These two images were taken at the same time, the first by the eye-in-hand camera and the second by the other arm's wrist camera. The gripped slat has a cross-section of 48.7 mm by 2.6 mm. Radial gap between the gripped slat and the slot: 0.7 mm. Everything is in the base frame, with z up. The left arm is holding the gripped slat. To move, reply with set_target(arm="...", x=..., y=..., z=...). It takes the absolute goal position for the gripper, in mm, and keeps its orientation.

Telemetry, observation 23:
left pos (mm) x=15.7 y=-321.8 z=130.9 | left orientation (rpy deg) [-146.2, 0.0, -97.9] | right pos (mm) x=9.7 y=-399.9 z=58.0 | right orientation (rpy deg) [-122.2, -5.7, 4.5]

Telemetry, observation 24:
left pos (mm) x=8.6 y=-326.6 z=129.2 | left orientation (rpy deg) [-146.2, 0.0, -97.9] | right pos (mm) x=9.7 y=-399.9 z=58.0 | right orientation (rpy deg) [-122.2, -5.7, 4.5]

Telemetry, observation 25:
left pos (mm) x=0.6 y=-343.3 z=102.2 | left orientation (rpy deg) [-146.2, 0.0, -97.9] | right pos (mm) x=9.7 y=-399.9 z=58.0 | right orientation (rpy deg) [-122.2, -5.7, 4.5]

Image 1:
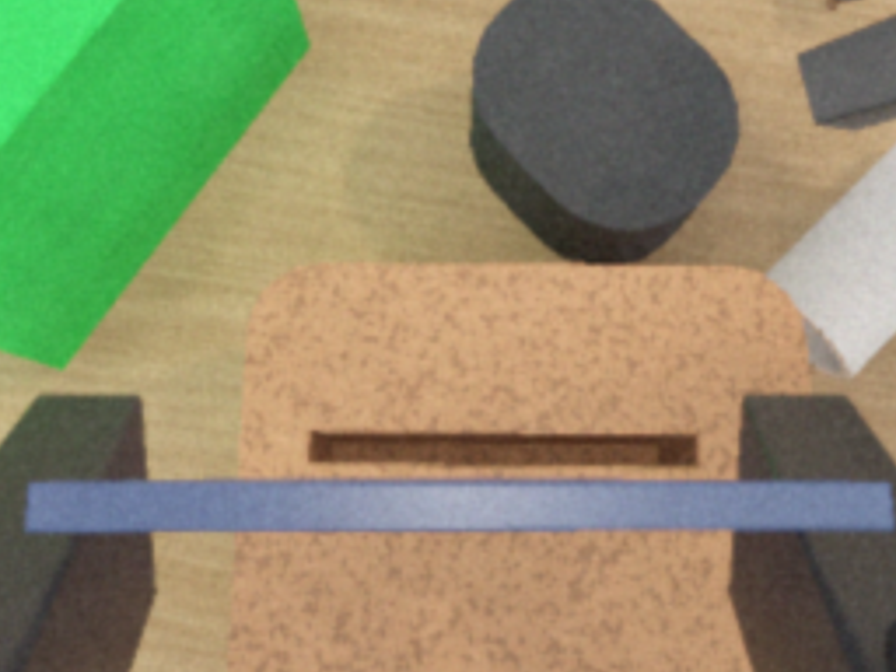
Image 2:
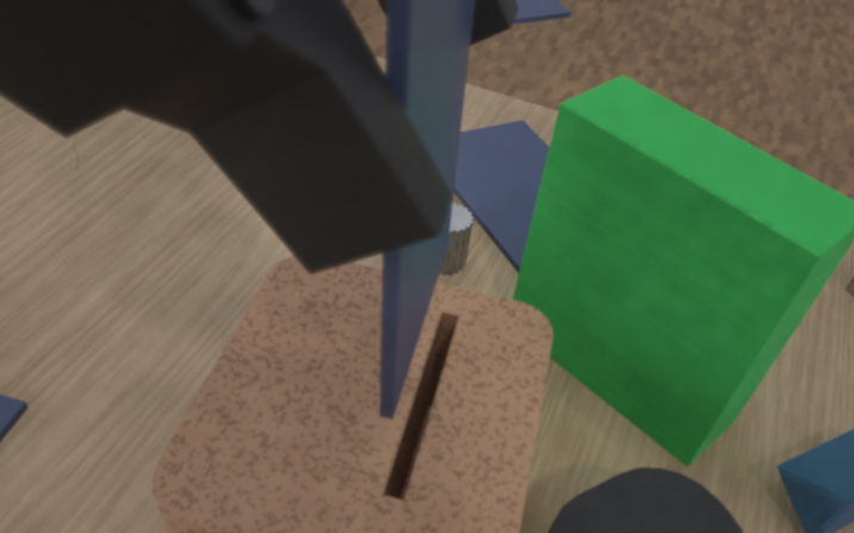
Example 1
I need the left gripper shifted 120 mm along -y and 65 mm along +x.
set_target(arm="left", x=65.6, y=-463.3, z=102.2)
